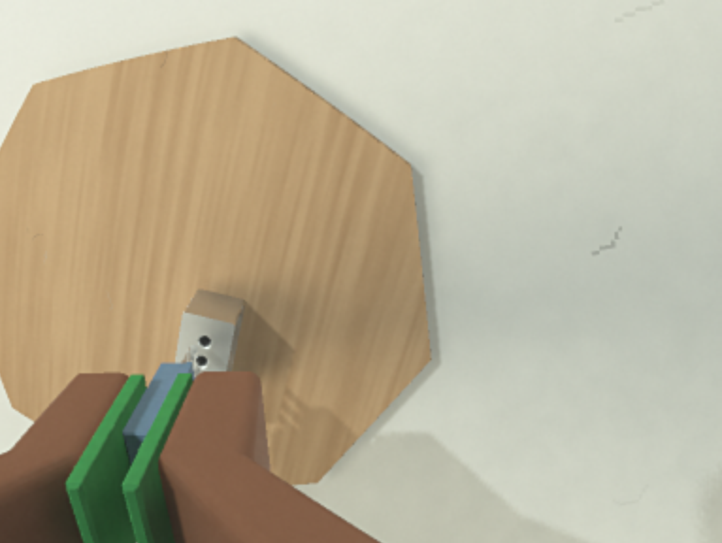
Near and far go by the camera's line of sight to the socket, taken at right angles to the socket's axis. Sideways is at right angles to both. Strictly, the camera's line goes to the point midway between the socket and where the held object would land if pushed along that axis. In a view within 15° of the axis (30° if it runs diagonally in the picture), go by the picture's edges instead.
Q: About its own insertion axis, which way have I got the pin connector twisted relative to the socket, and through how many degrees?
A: Counterclockwise, through 16.1 degrees.

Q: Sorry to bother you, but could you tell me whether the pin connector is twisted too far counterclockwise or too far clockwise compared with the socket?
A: Counterclockwise
